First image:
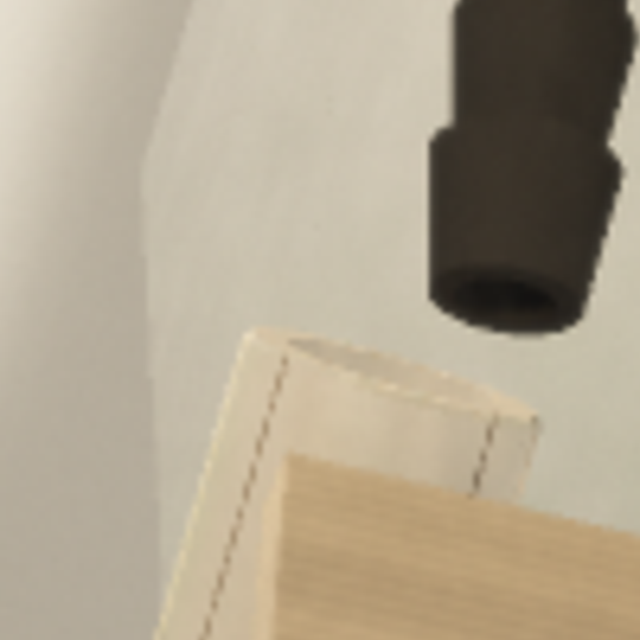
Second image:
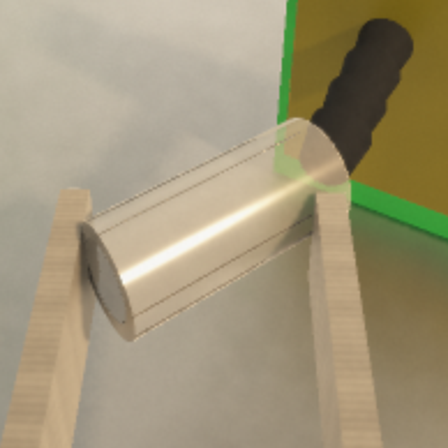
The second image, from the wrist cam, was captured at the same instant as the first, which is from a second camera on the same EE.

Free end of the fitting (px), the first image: (506, 301)
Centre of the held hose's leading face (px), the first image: (394, 371)
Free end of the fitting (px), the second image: (323, 165)
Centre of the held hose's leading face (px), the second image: (316, 166)
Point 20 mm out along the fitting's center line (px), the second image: (258, 295)
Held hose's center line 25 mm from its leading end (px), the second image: (127, 269)
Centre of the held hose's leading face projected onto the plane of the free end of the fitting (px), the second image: (329, 142)
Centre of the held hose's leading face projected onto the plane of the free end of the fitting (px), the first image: (411, 271)
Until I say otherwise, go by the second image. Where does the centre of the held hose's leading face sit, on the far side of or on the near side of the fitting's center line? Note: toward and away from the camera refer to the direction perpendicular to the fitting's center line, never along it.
Near side
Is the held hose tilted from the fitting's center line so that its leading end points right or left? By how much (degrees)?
Right, 29°
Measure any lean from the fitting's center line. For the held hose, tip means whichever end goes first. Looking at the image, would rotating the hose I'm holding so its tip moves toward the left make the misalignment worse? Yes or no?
No
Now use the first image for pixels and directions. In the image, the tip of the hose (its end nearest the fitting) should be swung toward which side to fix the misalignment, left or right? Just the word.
left
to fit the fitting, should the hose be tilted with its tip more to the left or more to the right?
left
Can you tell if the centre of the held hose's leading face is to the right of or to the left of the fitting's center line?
Left
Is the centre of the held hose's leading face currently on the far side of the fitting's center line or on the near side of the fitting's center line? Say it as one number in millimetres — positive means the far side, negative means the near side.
-1
